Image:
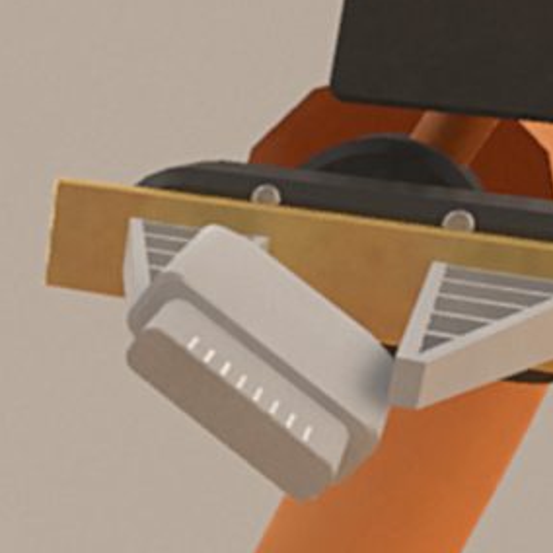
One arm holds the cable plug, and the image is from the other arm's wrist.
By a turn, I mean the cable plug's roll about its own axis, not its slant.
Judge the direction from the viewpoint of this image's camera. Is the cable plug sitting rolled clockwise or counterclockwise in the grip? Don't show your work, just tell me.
Clockwise
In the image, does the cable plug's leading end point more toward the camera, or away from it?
Toward
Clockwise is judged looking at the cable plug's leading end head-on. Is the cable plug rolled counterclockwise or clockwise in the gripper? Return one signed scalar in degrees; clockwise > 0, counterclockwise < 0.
31
